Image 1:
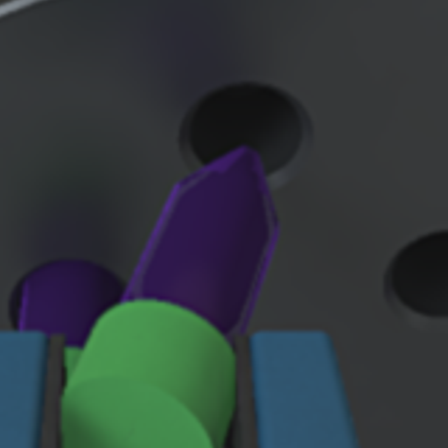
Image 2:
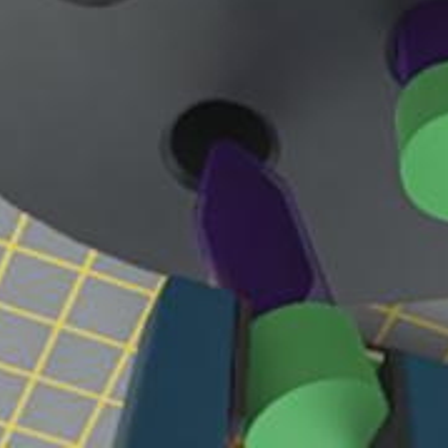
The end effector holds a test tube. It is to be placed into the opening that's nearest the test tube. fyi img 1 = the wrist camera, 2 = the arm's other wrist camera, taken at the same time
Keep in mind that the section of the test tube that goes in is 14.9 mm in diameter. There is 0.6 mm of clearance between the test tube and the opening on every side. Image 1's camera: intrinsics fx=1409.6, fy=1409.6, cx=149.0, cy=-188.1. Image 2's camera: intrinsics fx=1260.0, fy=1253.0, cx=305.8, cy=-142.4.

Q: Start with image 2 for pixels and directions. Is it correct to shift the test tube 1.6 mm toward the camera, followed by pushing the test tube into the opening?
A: Not yet. That move goes the wrong way. Tilt the test tube's tail end 17° left and 4° toward the camera, pivoting on its tip. Shift the test tube 1.6 mm away from the camera. Then slide it straight in.
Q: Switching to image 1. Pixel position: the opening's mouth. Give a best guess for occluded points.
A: (246, 139)
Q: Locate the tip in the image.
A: (247, 158)
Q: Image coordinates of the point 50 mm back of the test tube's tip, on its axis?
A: (137, 431)
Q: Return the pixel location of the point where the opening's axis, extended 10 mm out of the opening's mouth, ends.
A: (251, 183)
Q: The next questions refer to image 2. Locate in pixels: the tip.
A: (222, 148)
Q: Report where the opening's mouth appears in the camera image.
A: (219, 148)
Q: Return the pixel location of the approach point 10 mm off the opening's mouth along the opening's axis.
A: (215, 188)
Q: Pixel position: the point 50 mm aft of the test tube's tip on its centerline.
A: (313, 420)
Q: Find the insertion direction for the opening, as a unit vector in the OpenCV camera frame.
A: [0.00, -0.39, 0.92]
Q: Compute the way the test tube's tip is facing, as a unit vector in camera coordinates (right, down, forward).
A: [-0.28, -0.47, 0.84]
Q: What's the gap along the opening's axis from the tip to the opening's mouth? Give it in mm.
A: 2.1 mm
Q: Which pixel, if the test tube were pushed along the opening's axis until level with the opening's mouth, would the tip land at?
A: (223, 140)
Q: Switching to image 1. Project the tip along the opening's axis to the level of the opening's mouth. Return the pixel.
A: (246, 149)
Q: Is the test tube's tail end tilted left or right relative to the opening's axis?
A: Left
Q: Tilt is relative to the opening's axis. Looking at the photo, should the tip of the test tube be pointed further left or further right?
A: It should be pointed further left.
